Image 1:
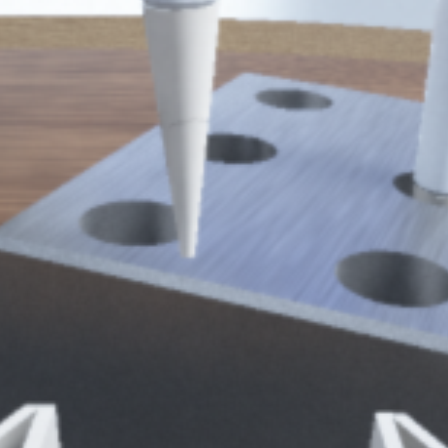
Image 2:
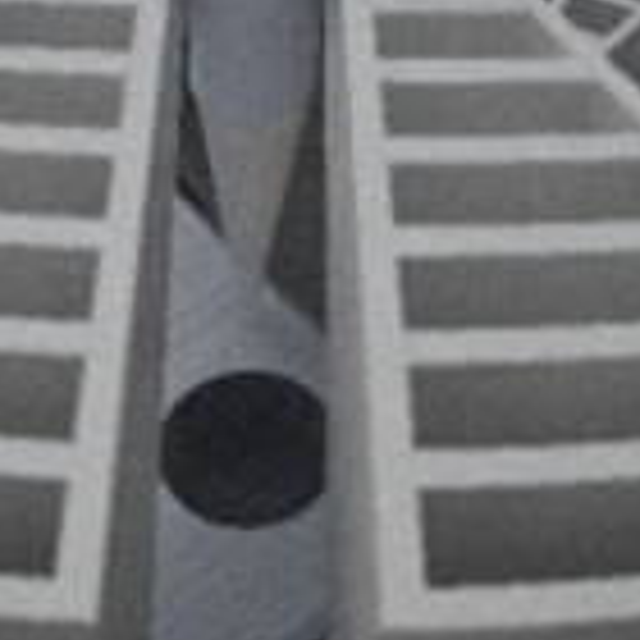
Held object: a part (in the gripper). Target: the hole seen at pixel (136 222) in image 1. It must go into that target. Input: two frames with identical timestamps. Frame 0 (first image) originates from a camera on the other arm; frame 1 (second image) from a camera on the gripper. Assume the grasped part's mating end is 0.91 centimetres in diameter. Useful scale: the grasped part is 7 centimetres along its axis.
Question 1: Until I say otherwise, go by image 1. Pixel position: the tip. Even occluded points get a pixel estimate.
[187, 254]

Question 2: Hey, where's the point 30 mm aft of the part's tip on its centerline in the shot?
[181, 22]

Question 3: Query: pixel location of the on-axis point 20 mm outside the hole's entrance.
[140, 84]

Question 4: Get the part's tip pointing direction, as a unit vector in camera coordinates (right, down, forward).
[0.02, 0.85, 0.52]

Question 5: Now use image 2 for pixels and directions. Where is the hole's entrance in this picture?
[248, 447]

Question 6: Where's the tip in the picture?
[247, 296]

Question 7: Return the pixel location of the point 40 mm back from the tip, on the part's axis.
[254, 19]

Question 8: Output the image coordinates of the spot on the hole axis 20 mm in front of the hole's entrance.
[233, 343]

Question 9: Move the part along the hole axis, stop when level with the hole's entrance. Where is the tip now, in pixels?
[248, 305]

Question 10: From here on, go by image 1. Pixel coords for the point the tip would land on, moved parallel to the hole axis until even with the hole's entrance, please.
[187, 266]

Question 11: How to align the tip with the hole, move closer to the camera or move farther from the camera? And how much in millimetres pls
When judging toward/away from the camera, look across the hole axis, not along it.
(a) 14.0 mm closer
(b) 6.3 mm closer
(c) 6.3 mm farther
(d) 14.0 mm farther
d

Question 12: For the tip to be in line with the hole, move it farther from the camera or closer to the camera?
farther

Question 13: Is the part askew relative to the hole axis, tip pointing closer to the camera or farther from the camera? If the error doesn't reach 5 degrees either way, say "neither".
neither

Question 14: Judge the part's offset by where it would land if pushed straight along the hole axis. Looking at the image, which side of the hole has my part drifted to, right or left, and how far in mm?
Right, 7.0 mm

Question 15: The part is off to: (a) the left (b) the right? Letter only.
b

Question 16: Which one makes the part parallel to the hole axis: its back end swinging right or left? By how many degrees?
right, 3.7 degrees

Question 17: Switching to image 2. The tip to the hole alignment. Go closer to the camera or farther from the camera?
closer

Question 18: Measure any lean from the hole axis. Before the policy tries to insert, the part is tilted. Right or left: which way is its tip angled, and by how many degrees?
Left, 4.0 degrees
